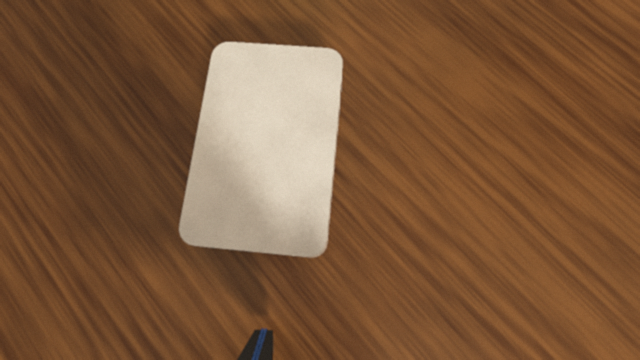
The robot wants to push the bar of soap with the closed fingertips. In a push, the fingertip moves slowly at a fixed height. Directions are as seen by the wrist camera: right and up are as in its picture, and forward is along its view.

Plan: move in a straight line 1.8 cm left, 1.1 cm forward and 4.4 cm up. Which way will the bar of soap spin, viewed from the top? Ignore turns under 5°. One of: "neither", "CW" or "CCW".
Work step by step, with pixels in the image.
The push goes from [264, 336] to [224, 212].
In the image, it goes mostly up.
The center of mass is at [270, 150].
The push's line passes left of the center of mass.
Pushing up, left of the center of mass, turns it clockwise.
Answer: CW
